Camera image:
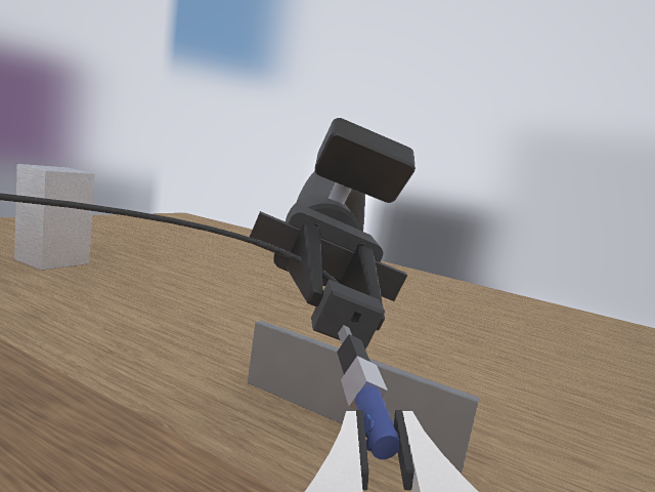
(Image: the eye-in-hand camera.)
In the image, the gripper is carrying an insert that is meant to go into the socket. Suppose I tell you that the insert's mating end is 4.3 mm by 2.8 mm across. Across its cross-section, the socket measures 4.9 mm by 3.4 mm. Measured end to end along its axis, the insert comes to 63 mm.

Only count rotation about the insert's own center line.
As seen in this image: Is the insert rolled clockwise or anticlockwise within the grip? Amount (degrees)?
32° clockwise

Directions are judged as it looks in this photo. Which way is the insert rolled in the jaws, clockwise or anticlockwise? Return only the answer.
clockwise

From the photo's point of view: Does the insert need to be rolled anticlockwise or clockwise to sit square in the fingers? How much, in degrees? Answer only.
32° anticlockwise

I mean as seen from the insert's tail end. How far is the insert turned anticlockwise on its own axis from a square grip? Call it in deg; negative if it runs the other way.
-32
